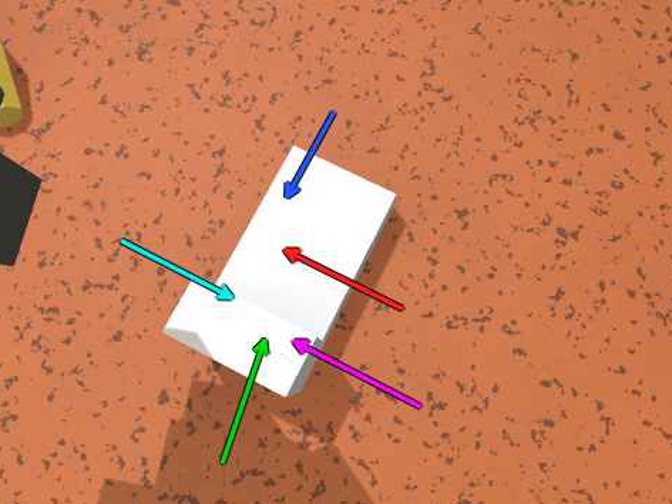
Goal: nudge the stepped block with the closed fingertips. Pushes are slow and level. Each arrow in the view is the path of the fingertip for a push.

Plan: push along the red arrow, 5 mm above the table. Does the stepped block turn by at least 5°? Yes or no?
Yes
